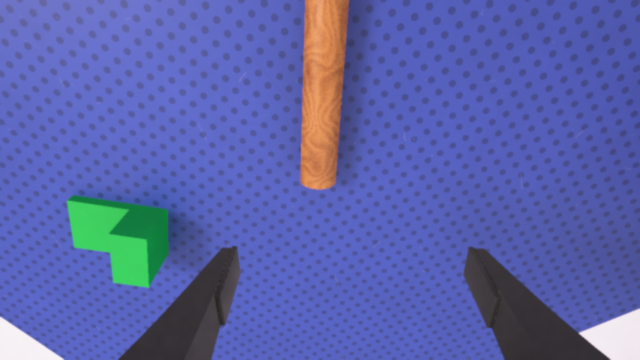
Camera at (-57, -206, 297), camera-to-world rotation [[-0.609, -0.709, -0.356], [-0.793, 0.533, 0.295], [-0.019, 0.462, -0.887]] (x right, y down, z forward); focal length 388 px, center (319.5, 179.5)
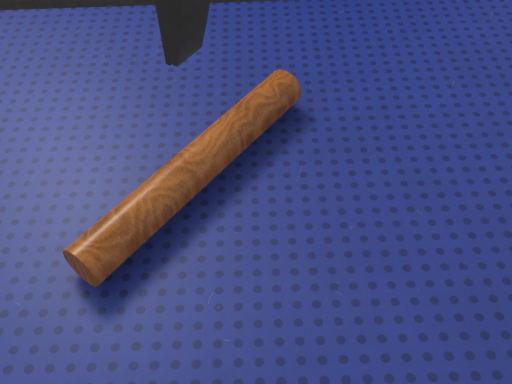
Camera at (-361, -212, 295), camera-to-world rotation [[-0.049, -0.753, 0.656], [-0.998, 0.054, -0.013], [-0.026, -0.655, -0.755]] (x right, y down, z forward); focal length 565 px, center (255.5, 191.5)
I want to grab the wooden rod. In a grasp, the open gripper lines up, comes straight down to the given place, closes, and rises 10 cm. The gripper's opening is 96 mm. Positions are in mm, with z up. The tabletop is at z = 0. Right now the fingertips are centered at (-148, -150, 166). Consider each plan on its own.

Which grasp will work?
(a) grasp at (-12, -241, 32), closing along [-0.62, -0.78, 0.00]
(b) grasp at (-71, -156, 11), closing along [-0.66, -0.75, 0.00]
(b)
